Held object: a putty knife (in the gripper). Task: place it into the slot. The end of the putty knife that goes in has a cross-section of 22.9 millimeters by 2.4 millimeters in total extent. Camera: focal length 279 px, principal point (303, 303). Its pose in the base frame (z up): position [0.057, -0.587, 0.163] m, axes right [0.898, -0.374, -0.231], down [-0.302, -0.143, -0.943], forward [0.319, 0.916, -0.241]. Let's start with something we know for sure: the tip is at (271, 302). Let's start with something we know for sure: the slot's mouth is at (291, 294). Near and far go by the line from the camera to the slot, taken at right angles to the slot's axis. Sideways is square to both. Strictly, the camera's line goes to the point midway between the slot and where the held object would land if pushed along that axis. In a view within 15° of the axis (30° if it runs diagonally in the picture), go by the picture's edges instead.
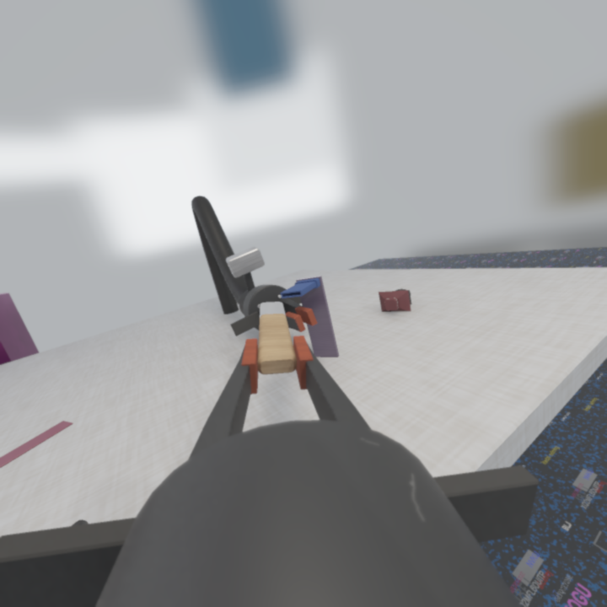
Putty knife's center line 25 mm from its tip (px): (271, 308)
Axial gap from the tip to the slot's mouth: 16.8 mm
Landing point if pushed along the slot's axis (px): (279, 297)
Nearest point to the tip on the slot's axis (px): (283, 299)
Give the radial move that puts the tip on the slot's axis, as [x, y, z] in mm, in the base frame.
[10.5, -12.6, 2.4]
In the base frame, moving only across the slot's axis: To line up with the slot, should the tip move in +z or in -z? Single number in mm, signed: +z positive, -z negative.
+2.4
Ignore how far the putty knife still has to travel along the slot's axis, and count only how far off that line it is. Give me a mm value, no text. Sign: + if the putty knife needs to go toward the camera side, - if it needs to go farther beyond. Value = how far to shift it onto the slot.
16.3
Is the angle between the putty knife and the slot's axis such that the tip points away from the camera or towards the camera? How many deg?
32.8 degrees away
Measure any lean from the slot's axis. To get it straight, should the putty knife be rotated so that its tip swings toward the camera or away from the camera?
Toward the camera
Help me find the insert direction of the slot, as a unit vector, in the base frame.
[0.77, 0.64, 0.00]
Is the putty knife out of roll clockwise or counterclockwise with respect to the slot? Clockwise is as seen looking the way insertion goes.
Clockwise
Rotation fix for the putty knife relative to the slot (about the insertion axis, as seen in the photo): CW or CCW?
CCW
